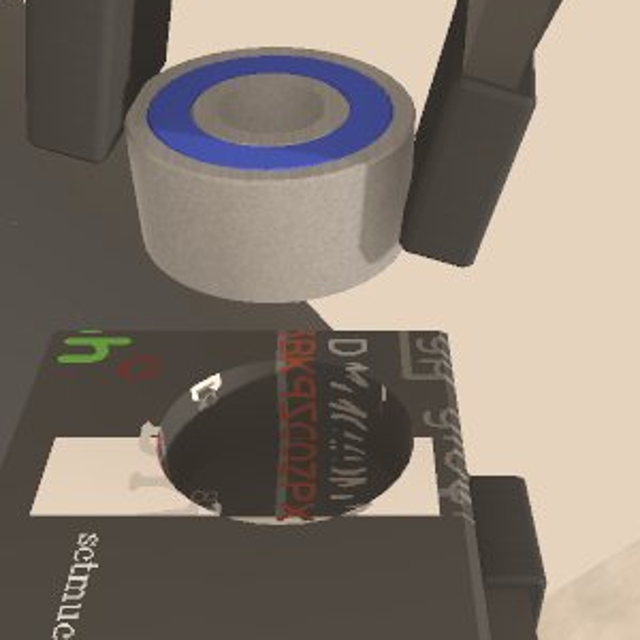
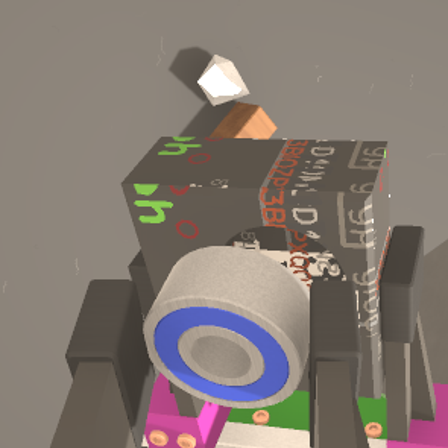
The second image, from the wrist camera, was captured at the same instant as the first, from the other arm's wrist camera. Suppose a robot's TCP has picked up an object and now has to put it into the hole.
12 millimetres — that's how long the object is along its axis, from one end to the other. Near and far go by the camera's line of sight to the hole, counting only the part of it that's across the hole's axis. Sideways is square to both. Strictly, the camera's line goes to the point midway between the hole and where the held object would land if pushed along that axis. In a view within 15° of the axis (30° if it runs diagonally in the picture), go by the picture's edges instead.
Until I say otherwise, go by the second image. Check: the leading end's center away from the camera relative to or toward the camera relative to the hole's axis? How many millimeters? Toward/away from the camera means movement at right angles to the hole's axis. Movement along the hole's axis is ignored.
Toward, 8 mm
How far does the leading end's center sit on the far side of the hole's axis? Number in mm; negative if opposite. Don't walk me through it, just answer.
-8
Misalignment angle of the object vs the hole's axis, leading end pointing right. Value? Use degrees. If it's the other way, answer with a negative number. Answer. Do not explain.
-2
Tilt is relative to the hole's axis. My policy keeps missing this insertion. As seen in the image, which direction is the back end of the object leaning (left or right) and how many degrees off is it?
Right, 2 degrees
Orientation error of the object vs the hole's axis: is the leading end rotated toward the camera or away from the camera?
Toward
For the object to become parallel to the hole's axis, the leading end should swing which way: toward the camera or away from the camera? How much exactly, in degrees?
Away, 4 deg
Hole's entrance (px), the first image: (285, 434)
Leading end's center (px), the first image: (276, 223)
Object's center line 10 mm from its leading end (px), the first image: (271, 125)
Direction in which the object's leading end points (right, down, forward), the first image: [-0.01, 0.67, 0.75]
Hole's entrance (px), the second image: (281, 283)
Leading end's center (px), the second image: (241, 306)
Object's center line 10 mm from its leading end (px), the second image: (224, 349)
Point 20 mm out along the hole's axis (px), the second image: (251, 353)
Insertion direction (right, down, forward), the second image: [0.21, -0.64, 0.74]
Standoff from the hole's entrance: 19 mm
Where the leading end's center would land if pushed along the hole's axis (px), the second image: (271, 243)
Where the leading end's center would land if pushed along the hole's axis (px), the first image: (284, 379)
